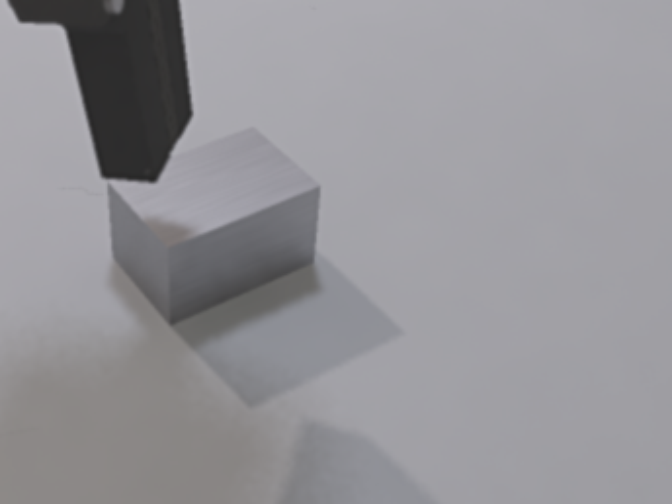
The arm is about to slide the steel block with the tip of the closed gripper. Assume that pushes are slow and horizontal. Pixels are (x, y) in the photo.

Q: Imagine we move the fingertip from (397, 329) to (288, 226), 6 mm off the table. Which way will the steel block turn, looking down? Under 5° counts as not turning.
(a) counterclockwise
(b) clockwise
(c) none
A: a
